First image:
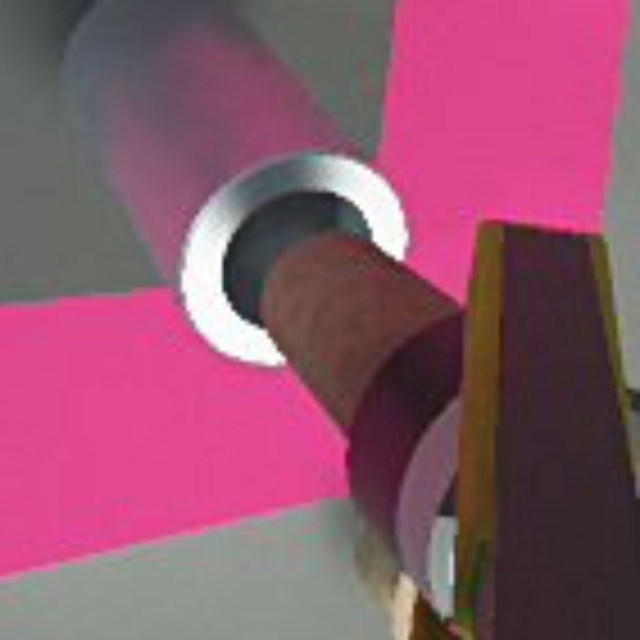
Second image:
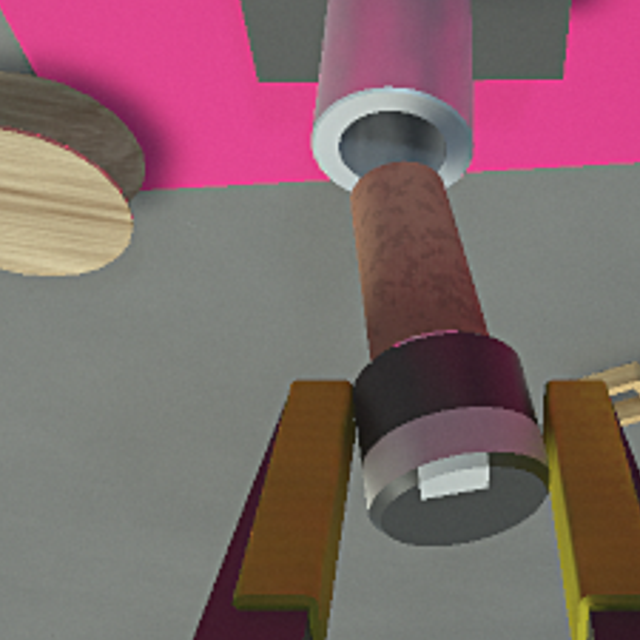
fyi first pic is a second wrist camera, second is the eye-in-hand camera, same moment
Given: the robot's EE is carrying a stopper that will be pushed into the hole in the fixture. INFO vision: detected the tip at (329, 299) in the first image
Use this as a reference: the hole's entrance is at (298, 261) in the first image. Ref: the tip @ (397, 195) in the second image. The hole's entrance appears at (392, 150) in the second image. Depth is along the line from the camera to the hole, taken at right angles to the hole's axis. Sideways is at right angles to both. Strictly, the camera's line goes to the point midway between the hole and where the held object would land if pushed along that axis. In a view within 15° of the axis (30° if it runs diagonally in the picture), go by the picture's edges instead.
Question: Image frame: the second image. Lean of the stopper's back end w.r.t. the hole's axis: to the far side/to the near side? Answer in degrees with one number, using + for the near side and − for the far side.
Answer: 3
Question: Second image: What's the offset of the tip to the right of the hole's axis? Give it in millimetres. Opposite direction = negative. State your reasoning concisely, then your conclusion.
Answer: Tip at (397, 195), hole at (392, 150)
Gap along the axis ≈ 8.1 mm
Pushed straight in, it lands at (400, 148)
Its miss has a component of 6.9 px right
Scale that way ≈ 7.77 px/mm
Offset = 6.9 / 7.77 = 0.9 mm
Final answer: 0.9
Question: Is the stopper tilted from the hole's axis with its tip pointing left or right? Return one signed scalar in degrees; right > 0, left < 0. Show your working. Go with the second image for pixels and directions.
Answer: Tip at (397, 195)
30 mm back along its center line: (441, 402)
If it were straight, that would be at (388, 411)
The difference has a component of 52.1 px right
At about 9.57 px/mm, that's 52.1 / 9.57 = 5.4 mm
Its back end leans asin(5.4 / 30) = 10° that way, so its tip points left
Final answer: -10
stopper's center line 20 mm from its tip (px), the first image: (427, 392)
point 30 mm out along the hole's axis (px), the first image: (443, 462)
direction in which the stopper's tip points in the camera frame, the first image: [-0.44, -0.27, 0.86]
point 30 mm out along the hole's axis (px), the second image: (383, 347)
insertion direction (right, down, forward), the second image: [0.00, -0.79, 0.62]
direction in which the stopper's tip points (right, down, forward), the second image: [-0.18, -0.75, 0.63]
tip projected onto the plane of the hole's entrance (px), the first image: (296, 252)
